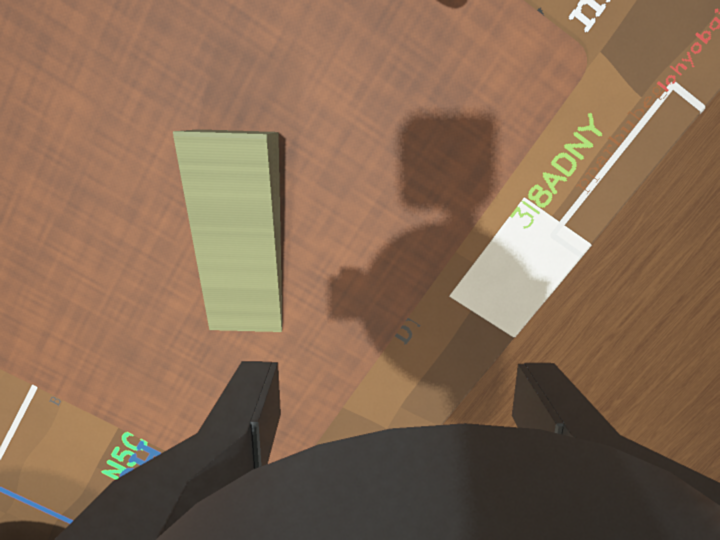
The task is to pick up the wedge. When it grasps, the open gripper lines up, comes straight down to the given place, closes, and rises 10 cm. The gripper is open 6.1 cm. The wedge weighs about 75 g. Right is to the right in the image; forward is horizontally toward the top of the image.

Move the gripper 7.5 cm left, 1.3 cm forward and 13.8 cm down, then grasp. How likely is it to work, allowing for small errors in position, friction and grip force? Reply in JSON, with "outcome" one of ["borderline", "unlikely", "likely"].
{"outcome": "likely"}

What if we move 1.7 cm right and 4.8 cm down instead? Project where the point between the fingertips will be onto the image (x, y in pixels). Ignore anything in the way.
(435, 315)

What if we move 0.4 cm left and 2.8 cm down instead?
(378, 341)
